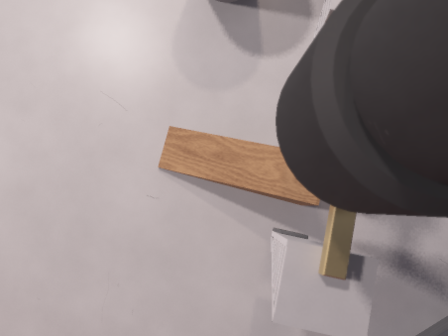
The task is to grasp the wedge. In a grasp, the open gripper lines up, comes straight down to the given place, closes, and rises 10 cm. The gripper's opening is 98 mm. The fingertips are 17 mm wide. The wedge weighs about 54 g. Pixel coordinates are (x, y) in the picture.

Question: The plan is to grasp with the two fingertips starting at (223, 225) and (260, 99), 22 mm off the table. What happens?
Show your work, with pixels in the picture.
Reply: Way in: clear.
The fingers overlap it by 4 mm from their tips.
Width at the pads: 34 mm
Once gripped, the pads press on it head-on.
Weight: about 54 g
Center of mass: (258, 169), 12 mm horizontally from the middle of where it's gripped
The pads can hold that.
Answer: It's held firmly, and lifts cleanly.
